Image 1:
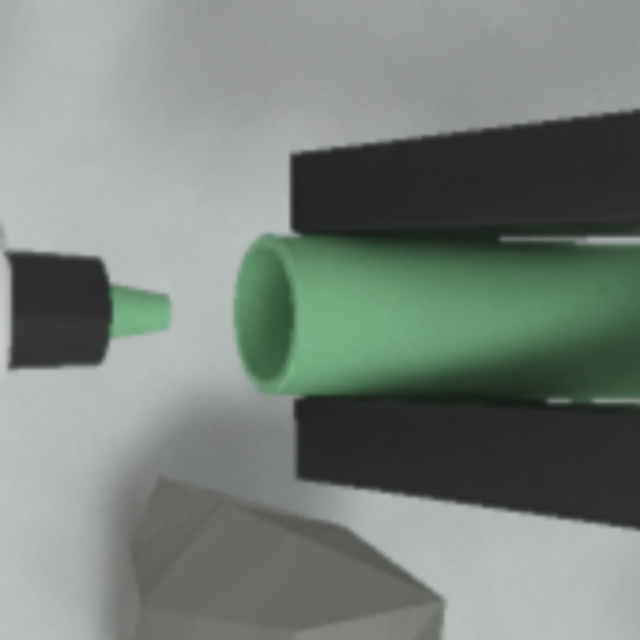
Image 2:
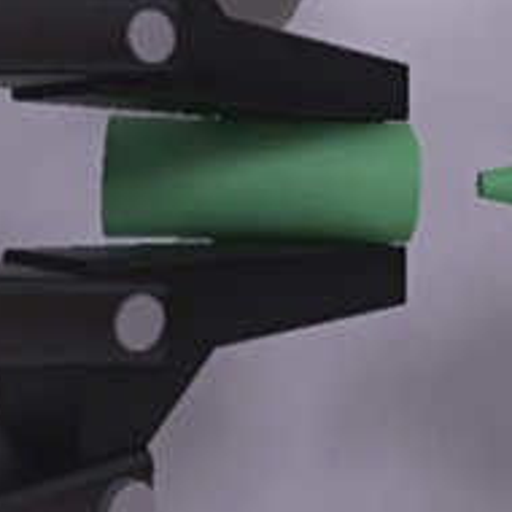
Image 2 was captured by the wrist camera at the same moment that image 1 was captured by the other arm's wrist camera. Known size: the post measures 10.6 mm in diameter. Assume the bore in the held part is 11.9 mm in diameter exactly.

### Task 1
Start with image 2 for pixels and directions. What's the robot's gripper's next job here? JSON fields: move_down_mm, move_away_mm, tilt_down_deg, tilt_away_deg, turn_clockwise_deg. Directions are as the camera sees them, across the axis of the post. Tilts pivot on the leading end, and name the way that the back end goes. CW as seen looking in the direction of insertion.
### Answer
{"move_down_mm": 0.0, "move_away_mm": 0.0, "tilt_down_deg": 0, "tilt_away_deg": 0, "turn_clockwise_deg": 0}
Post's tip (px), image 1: (165, 312)
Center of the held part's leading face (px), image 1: (263, 314)
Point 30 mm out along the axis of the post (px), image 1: (495, 318)
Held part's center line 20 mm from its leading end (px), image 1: (482, 318)
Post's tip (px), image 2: (480, 184)
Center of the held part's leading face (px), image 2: (408, 183)
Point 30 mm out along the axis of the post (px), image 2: (229, 179)
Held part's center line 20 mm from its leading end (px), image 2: (239, 179)
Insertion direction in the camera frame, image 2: [0.99, 0.03, 0.12]
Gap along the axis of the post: 9 mm
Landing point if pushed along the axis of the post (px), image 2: (479, 184)
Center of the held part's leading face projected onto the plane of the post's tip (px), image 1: (165, 312)

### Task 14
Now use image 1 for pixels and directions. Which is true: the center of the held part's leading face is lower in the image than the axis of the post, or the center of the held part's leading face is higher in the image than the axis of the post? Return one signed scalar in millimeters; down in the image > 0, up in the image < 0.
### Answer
0
